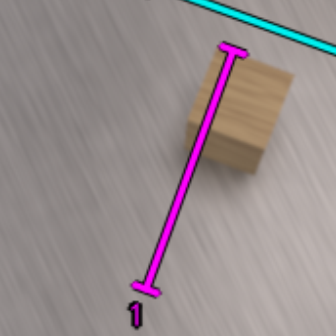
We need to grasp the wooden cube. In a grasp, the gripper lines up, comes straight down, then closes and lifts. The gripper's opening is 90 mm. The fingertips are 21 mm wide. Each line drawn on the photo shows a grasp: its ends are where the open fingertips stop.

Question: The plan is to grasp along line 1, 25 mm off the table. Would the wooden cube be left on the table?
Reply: No
